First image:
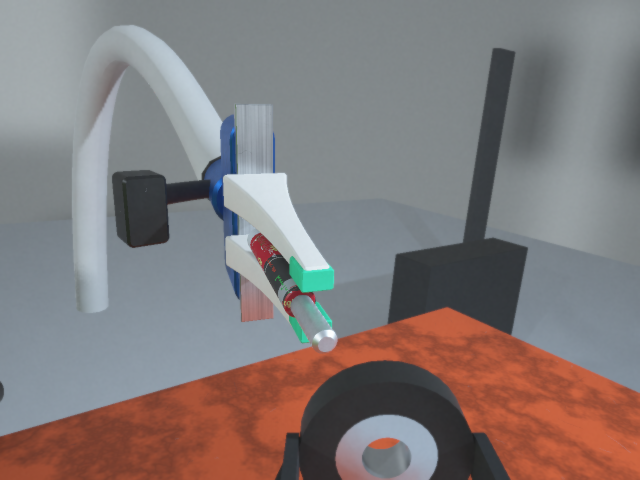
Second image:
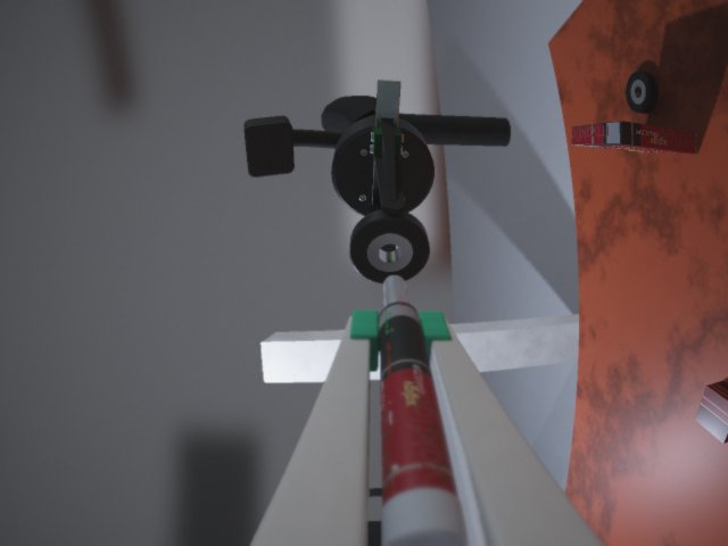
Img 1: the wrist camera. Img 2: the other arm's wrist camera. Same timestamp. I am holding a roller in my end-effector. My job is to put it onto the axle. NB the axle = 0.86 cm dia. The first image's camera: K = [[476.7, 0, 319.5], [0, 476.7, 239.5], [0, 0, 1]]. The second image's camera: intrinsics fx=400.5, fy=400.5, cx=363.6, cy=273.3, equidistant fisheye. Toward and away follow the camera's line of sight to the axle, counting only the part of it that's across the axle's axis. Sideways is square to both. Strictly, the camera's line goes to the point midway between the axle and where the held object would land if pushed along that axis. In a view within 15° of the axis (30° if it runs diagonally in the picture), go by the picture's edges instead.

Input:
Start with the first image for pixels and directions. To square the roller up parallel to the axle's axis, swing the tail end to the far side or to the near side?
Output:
far side
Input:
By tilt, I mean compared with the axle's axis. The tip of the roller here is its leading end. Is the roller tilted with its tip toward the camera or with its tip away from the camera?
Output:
It's tilted 10° with its tip away from the camera.
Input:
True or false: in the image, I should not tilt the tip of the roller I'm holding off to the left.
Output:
False
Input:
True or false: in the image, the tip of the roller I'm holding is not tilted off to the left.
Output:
True
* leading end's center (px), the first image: [381, 430]
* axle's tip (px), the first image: [326, 344]
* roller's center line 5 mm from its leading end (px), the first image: [384, 444]
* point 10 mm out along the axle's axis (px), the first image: [337, 360]
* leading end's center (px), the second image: [390, 253]
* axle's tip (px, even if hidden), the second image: [394, 284]
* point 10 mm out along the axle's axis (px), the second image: [393, 275]
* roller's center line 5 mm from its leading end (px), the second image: [389, 247]
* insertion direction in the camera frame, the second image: [-0.02, 0.33, -0.94]
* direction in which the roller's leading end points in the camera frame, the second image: [0.00, 0.61, -0.79]
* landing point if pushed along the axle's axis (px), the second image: [394, 284]
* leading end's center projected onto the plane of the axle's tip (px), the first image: [326, 344]
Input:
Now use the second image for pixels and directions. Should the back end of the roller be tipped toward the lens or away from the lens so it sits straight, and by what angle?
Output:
Away from the lens, 18°
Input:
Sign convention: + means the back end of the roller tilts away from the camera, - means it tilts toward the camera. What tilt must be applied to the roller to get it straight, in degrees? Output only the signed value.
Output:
+18
